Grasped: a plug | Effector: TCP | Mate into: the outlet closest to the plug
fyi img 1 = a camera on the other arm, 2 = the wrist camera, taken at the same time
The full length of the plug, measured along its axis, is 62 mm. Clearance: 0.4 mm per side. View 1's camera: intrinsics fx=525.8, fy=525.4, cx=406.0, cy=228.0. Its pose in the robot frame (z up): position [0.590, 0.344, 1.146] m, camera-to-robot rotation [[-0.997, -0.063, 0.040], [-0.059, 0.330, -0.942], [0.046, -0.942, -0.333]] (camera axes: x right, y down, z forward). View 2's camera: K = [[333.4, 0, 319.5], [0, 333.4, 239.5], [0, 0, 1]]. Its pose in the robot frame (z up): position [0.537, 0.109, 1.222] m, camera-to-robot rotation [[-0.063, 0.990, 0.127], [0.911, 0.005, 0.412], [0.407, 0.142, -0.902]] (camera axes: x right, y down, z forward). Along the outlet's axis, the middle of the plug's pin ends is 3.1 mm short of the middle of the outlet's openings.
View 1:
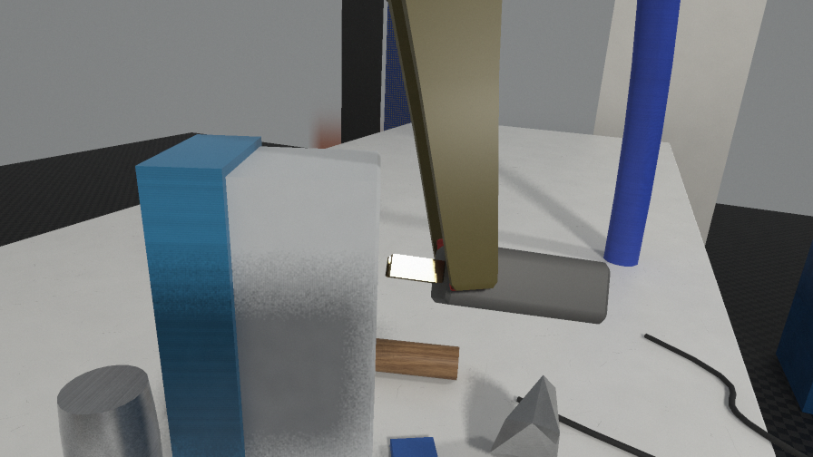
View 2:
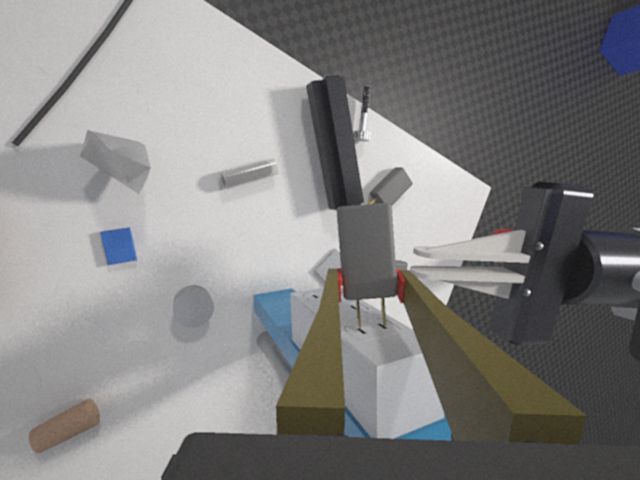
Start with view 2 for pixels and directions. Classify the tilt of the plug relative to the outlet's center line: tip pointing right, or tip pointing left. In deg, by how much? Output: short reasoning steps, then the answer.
Tip at [371, 325]
50 mm back along its center line: [364, 228]
If it were straight, that would be at [371, 228]
The difference has a component of 6.6 px left
At about 2.04 px/mm, that's 6.6 / 2.04 = 3.2 mm
Its back end leans asin(3.2 / 50) = 4° that way, so its tip points right
Answer: 4° right
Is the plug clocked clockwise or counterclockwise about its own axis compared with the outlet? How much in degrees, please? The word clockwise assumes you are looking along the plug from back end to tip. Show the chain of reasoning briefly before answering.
Across its tip, its midline runs from [358, 326] to [385, 324]
Matched to the outlet, that would run from [359, 328] to [383, 322]
So it's rolled about 26° clockwise
Answer: 26° clockwise
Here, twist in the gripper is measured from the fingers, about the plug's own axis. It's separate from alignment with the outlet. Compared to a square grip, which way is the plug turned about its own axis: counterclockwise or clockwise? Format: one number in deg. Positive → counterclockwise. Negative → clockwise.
-1
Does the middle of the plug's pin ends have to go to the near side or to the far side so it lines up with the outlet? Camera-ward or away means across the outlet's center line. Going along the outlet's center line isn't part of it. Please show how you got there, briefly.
View 2: tip at [371, 325], outlet at [372, 328]
View 1: tip at [388, 265], outlet at [377, 275]
Let g be the gap along the axis, d the offset away from view 2's camera, and s the offset to the right in view 2
s ≈ 0.0 mm
In view 2 it looks 1.6 mm out along the axis: 0.91 g + 0.42 d = 1.6
In view 1 it looks -2.8 mm across the axis (down is positive): 0.99 d - 0.14 s = -2.8
Solving: g = 3.1 mm, d = -2.8 mm
Answer: Far side
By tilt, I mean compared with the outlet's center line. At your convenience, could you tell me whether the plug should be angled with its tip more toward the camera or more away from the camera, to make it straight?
Away
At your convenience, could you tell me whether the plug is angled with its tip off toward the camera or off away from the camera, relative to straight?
Toward
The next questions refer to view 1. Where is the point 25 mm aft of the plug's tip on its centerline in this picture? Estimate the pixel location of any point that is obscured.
[471, 277]
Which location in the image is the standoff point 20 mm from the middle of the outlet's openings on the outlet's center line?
[445, 276]
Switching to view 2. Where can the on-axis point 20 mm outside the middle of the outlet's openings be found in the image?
[371, 291]
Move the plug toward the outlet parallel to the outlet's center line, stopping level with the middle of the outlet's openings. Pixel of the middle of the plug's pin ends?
[371, 330]
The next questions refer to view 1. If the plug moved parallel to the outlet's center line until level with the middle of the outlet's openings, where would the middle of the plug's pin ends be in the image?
[377, 265]
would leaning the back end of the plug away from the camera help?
no
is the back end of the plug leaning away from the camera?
yes
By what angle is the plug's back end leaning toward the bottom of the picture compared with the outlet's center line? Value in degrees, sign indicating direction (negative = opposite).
6
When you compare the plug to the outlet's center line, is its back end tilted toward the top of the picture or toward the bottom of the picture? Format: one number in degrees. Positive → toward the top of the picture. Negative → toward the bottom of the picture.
-6
